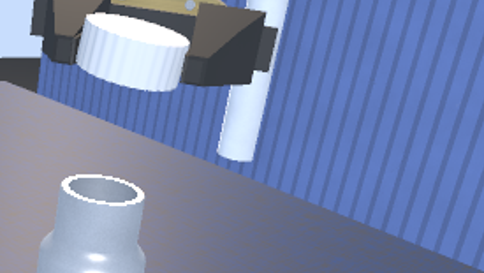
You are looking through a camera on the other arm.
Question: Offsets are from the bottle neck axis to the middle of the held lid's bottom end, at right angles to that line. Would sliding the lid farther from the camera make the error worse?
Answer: Yes

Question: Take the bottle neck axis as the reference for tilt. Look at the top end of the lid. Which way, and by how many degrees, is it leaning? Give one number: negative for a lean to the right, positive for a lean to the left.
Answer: -6.0°

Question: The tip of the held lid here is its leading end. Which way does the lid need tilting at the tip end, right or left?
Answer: Right

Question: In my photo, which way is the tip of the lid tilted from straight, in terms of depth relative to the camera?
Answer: Away from the camera

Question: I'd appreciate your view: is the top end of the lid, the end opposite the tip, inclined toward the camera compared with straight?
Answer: Yes

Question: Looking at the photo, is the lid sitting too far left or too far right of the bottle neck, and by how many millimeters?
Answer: Too far right, 1.9 mm

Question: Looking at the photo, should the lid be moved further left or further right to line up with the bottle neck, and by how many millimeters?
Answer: Further left, 1.9 mm

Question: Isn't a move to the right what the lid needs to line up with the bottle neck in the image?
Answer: No
